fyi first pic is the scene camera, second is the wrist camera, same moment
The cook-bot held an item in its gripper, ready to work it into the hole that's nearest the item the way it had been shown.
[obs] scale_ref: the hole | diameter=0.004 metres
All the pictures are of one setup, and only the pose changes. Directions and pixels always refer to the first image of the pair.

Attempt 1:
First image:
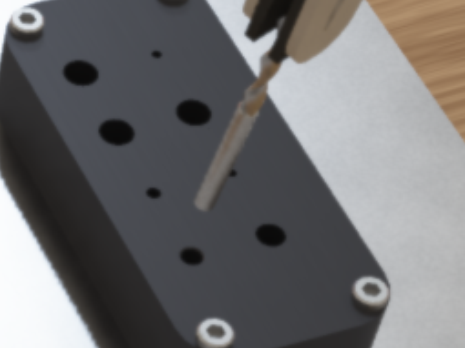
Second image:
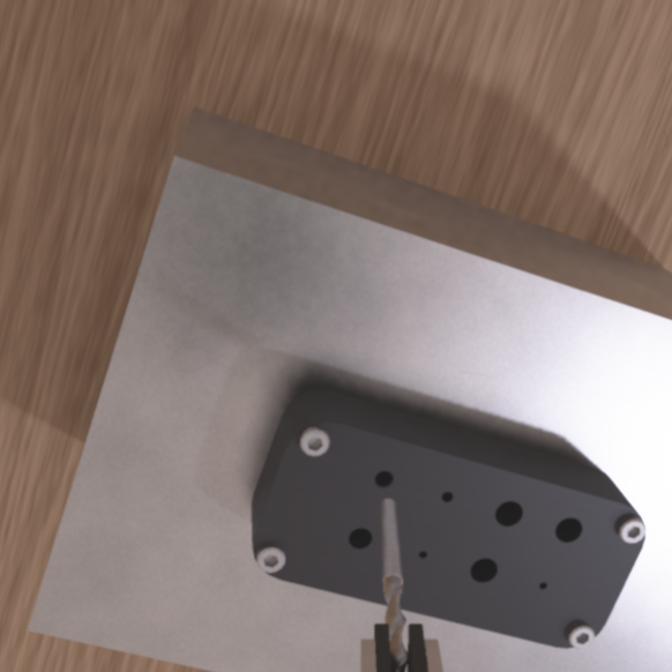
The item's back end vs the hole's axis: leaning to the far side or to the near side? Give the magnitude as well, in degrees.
near side, 3°
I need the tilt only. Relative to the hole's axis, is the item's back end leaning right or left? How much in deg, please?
right, 6°

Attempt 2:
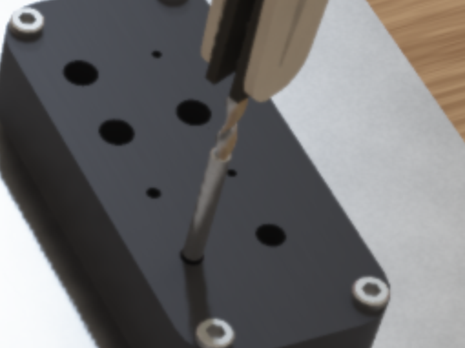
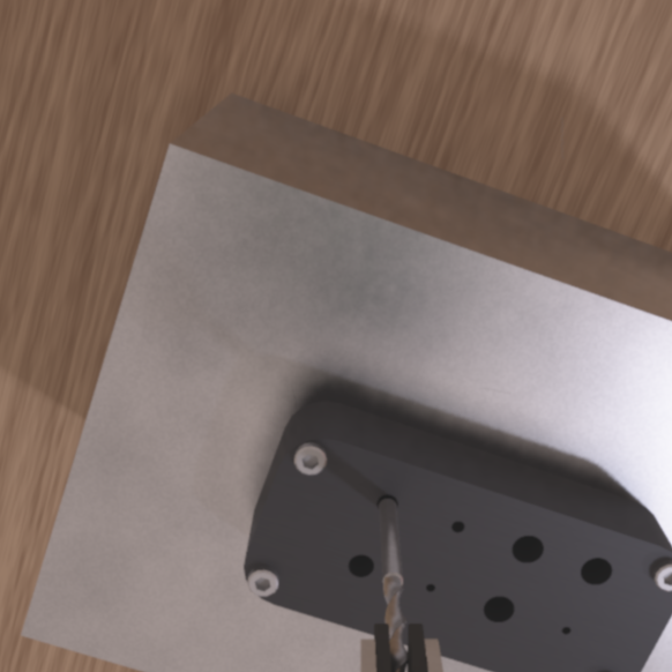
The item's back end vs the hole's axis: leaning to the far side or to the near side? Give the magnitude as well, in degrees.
0°
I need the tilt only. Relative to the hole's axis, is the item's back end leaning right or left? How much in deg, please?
0°

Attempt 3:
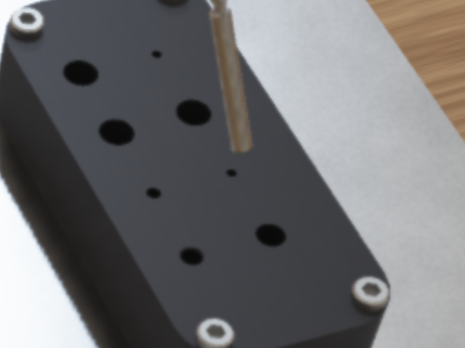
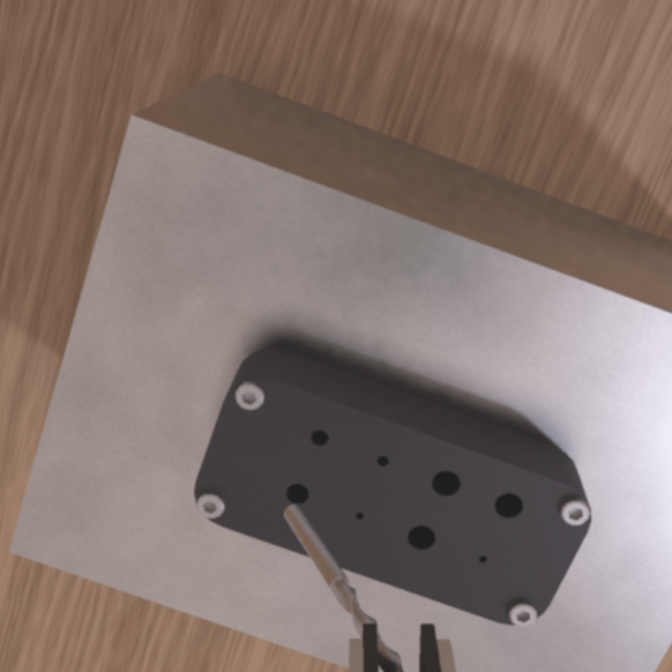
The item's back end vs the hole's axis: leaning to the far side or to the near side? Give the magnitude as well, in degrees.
far side, 14°
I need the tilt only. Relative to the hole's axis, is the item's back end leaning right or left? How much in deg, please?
left, 22°

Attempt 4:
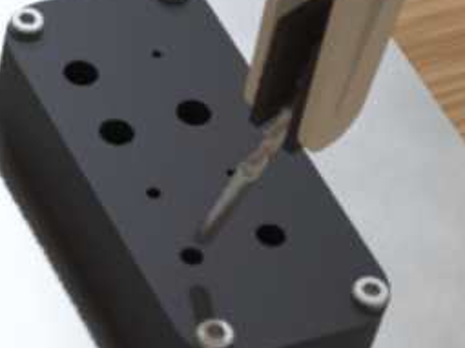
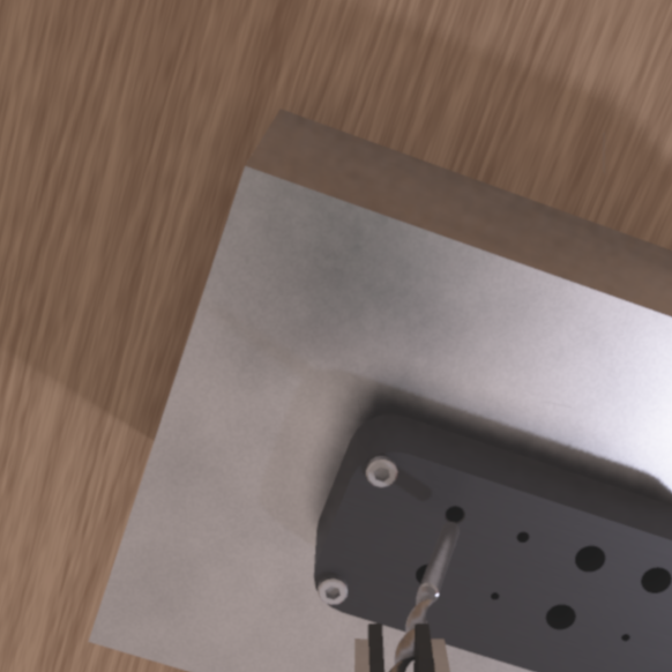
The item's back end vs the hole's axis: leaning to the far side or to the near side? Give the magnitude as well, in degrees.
near side, 13°
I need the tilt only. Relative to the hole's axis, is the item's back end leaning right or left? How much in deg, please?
right, 9°

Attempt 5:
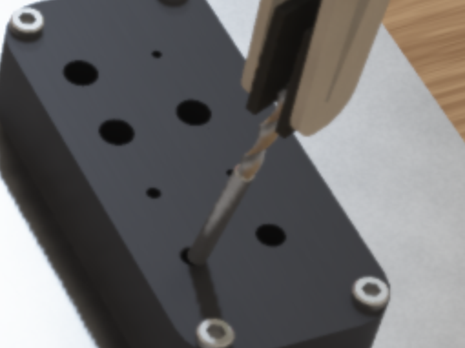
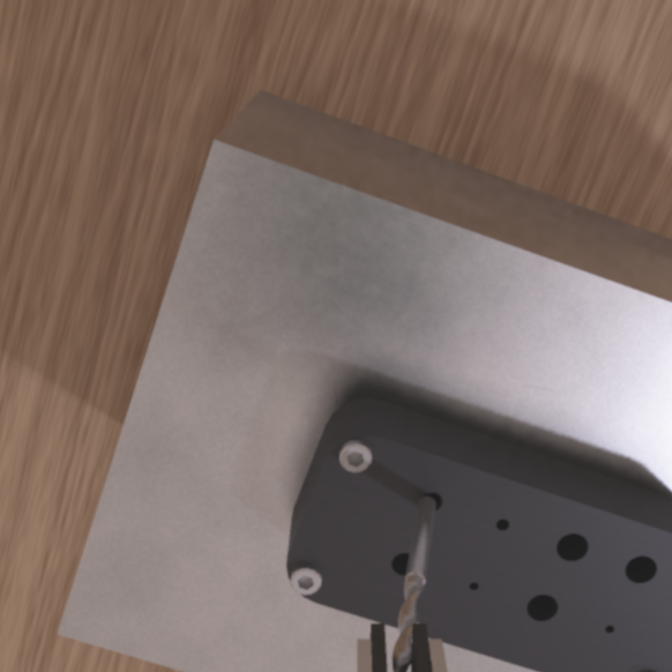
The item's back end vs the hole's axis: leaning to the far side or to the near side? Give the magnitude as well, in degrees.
near side, 4°
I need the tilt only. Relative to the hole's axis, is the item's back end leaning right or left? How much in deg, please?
right, 8°
